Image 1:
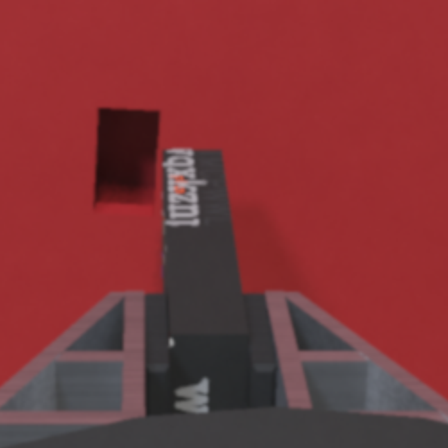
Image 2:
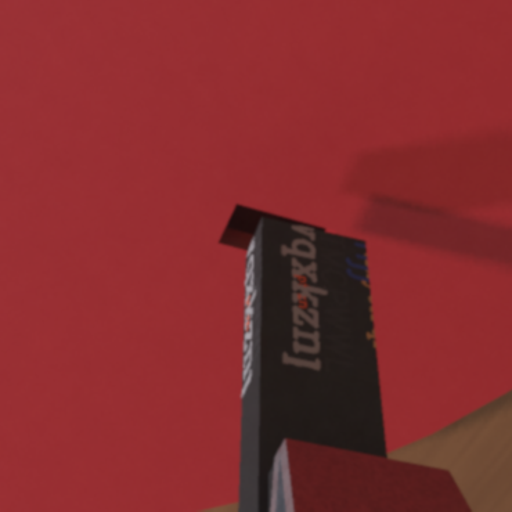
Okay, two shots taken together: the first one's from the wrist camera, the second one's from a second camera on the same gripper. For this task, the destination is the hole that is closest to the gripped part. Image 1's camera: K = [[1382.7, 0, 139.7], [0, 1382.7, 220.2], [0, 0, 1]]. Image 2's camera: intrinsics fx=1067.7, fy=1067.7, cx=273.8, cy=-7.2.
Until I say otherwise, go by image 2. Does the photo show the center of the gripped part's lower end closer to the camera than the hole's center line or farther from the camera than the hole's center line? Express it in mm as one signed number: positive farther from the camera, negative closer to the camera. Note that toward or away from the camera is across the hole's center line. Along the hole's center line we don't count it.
-7

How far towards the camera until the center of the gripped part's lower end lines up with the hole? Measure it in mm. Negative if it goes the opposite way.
-7

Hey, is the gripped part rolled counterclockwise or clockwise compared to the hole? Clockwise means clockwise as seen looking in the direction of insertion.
counterclockwise

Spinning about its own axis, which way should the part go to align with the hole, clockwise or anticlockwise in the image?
It should go clockwise.

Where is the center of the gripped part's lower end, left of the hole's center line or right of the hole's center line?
right

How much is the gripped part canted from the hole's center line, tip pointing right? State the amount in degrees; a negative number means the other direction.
0
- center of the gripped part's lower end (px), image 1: (191, 202)
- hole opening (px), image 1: (126, 162)
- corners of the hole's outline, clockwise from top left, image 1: (98, 107), (160, 110), (153, 216), (93, 213)
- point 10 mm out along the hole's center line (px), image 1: (125, 194)
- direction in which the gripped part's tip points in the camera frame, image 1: [0.00, -0.42, 0.91]
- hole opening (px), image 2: (276, 237)
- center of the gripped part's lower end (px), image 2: (305, 248)
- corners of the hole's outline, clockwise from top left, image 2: (236, 203), (335, 231), (314, 269), (217, 243)
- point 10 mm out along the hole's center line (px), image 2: (276, 292)
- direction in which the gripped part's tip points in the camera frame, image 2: [0.00, -0.53, 0.85]
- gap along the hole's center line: 9 mm
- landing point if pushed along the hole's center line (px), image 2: (303, 198)
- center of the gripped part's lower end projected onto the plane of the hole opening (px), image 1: (188, 172)

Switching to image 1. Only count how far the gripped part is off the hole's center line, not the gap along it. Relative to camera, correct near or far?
Near

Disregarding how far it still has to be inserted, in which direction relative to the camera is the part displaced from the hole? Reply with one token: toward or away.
away
